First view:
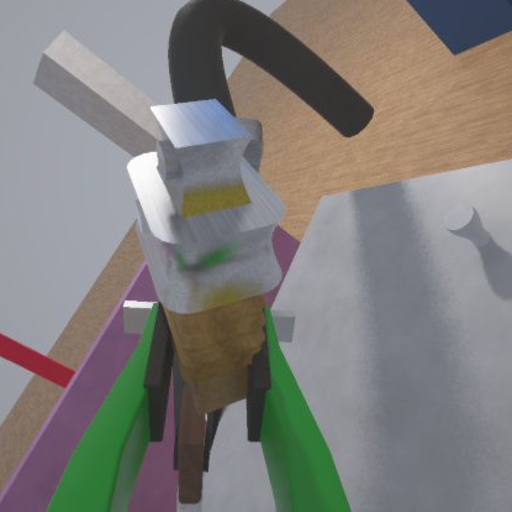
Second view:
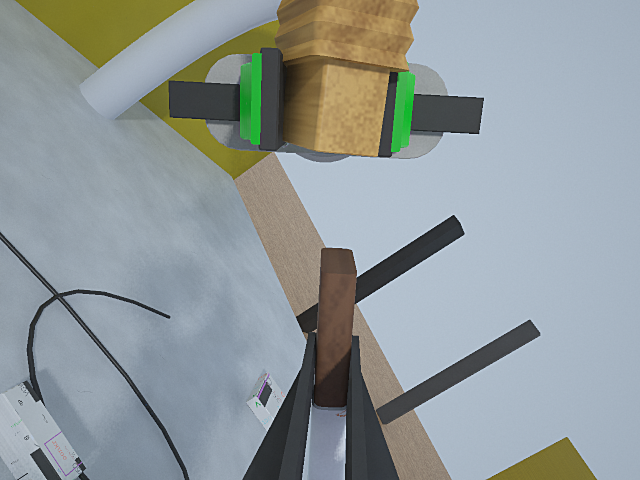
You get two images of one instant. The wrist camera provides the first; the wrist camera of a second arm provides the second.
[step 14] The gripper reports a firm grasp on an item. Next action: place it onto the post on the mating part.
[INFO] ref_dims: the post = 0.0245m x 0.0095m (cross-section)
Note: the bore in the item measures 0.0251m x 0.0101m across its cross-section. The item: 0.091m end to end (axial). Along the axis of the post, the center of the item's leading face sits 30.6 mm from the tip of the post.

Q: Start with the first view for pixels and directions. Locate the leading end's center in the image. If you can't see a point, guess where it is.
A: x=209, y=366
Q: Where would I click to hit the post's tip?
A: x=193, y=412
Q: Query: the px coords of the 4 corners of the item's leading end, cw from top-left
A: x=173, y=339, x=217, y=326, x=249, y=397, x=198, y=416
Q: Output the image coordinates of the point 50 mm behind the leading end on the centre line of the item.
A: x=203, y=251
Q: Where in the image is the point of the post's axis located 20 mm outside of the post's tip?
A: x=193, y=377
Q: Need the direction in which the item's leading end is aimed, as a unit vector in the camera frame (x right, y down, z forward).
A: [-0.02, 0.88, 0.47]
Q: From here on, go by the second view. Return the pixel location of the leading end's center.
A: x=325, y=148
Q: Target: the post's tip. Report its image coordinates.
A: x=337, y=259
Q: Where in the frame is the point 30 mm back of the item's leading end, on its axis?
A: x=338, y=30
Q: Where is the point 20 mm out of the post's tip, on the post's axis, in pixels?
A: x=342, y=189
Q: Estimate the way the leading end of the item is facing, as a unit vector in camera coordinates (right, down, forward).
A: [-0.11, 0.96, 0.25]
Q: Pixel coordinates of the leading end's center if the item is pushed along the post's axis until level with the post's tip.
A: x=319, y=254
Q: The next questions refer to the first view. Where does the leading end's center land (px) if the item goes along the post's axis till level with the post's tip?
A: x=206, y=422
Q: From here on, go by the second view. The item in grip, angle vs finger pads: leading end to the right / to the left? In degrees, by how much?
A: left, 4 degrees
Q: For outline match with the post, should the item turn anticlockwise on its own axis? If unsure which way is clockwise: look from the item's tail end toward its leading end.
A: no
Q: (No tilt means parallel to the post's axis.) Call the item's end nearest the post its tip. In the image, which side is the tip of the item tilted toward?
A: Left
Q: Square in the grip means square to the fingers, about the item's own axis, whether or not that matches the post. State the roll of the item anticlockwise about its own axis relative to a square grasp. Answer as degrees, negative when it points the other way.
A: 20
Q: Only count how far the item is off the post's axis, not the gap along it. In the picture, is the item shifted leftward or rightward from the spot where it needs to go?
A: It's shifted leftward.
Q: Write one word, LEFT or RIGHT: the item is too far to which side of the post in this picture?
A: LEFT
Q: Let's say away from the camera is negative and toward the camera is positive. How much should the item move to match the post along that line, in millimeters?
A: +3.6 mm
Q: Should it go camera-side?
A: Yes.
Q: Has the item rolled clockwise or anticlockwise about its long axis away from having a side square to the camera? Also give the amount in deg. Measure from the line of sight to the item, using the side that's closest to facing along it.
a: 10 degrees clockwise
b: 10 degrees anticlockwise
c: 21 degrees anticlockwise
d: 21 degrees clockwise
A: c
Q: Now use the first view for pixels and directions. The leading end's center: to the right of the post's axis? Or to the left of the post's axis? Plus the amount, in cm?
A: right, 0.52 cm
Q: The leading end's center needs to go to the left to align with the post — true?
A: yes
